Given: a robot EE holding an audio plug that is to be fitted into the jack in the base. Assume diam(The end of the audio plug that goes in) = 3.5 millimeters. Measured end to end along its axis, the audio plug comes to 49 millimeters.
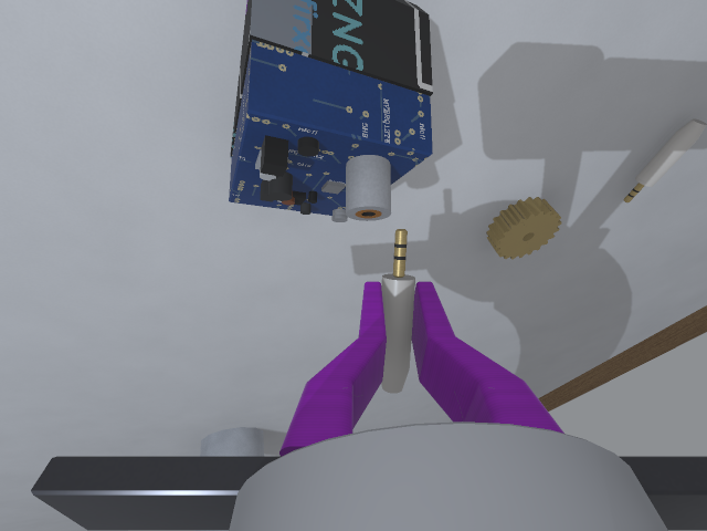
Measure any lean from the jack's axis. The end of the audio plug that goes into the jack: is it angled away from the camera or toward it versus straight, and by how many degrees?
Toward the camera, 19.1°
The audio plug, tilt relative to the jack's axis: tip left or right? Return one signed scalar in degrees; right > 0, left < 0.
3.9
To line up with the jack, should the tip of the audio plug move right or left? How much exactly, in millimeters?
9 mm left
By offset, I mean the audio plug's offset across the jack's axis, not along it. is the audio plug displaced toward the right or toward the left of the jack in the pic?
toward the right
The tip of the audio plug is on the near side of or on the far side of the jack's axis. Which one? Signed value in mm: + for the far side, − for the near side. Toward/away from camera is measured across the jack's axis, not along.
1
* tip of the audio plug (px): (401, 229)
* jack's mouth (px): (368, 214)
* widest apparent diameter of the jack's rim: 14 px
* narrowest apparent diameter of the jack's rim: 5 px
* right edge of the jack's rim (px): (375, 213)
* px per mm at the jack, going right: 3.5
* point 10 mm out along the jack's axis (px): (368, 247)
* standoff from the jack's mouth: 4 mm
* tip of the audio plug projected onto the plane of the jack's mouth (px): (401, 214)
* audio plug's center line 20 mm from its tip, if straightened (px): (403, 298)
